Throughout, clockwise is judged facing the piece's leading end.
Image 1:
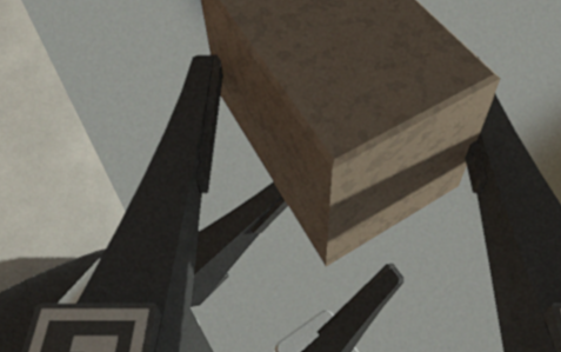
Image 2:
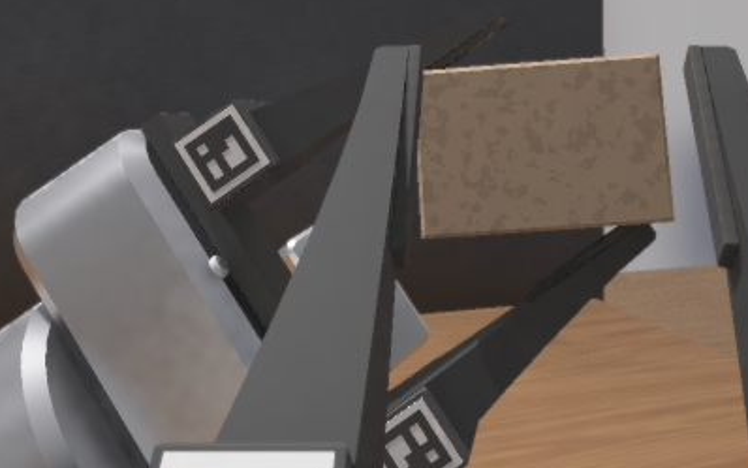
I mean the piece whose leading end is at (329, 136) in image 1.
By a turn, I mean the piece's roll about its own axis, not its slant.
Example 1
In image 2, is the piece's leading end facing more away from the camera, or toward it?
Toward
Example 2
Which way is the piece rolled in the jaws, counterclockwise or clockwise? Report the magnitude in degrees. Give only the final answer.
Clockwise, 31°
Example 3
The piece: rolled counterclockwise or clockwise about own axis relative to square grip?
Clockwise
